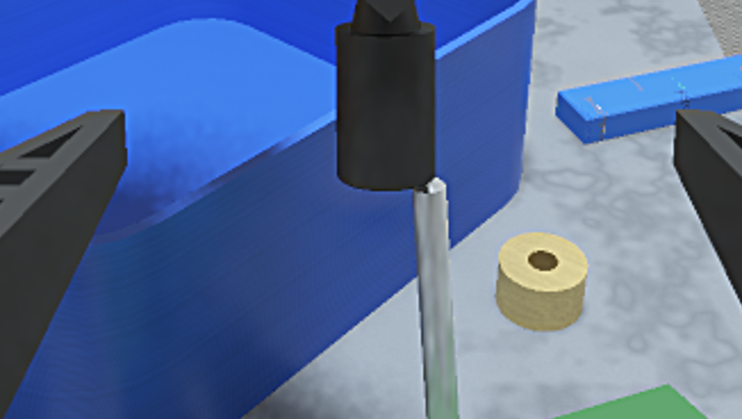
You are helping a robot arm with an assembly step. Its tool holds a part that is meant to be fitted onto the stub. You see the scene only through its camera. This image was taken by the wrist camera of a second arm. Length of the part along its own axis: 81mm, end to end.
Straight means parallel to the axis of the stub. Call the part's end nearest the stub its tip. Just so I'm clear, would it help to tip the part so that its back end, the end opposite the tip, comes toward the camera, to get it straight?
Yes

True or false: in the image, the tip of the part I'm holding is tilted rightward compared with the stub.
False

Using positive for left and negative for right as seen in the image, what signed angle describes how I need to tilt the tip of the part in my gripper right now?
-3°

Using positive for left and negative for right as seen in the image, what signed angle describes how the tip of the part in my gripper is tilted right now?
3°

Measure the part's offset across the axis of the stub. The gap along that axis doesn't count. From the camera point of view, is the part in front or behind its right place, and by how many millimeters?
In front, 4 mm

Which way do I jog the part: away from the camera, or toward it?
away

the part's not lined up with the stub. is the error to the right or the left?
to the left
